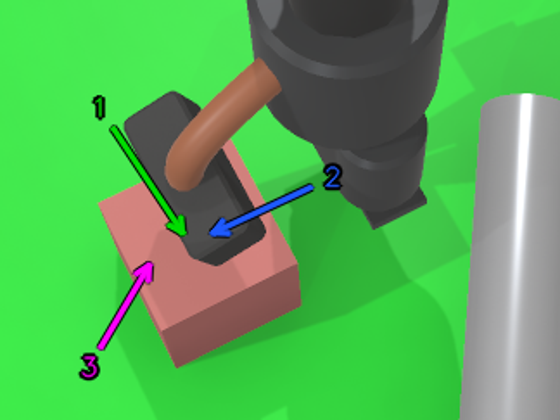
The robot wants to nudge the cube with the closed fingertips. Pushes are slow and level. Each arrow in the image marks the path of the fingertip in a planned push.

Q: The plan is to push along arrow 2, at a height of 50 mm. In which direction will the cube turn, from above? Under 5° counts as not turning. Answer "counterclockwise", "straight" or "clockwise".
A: straight
